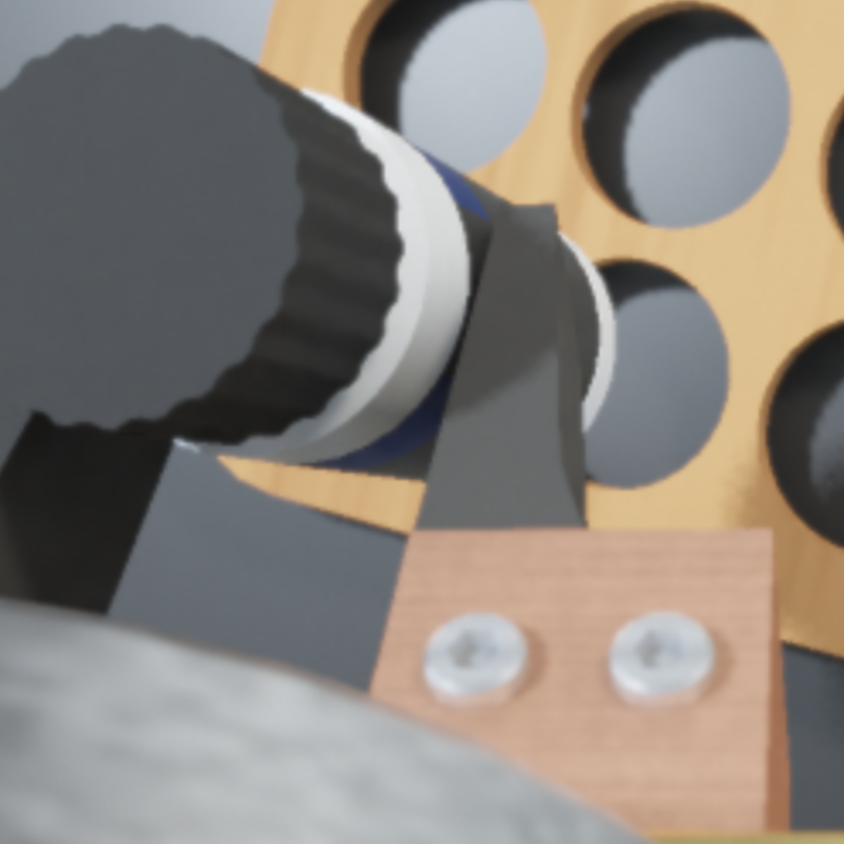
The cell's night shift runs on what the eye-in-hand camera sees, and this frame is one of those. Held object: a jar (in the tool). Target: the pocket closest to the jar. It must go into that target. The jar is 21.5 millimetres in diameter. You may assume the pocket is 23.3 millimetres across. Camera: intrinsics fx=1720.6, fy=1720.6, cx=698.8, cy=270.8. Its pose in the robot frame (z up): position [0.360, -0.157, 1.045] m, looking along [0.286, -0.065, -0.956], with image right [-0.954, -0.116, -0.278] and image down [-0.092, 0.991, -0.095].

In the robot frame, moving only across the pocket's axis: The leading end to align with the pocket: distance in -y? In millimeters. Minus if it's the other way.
-0.6

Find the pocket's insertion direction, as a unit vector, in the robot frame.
[0.00, 0.00, -1.00]

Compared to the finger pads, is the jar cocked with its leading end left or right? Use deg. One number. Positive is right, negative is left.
8.8

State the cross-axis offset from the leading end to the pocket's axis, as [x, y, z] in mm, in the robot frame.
[2.4, 0.6, 0.0]

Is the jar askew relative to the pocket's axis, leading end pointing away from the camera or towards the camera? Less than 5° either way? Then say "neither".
neither

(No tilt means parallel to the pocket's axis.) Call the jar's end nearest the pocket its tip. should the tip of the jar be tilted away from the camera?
no

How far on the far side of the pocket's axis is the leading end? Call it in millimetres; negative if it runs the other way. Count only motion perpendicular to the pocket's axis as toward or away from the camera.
-2.4

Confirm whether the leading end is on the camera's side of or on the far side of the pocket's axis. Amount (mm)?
2.4 mm to the camera's side

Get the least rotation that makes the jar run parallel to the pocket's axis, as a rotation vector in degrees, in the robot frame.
[-4, 2, 0]

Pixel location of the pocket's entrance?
(618, 373)

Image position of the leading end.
(491, 350)

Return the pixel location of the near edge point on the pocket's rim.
(729, 387)

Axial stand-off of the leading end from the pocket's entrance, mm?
38.1 mm

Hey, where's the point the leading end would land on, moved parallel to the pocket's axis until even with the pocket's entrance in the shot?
(641, 370)
